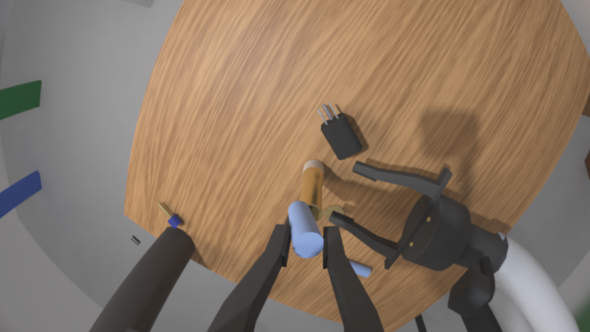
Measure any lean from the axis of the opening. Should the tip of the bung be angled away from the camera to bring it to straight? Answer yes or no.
no
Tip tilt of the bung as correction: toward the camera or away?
As correction, the tip should be tilted 7° toward the camera.
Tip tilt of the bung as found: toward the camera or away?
As found, the tip is tilted 7° away from the camera.
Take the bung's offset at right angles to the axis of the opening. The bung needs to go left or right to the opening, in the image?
Right
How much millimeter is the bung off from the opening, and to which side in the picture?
8.7 mm to the left
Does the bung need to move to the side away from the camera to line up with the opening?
Yes
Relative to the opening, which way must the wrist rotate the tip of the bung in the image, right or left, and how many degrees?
Right, 11 degrees
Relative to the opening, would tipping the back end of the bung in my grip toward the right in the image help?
No
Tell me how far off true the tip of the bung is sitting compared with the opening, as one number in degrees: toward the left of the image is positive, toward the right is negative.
11°
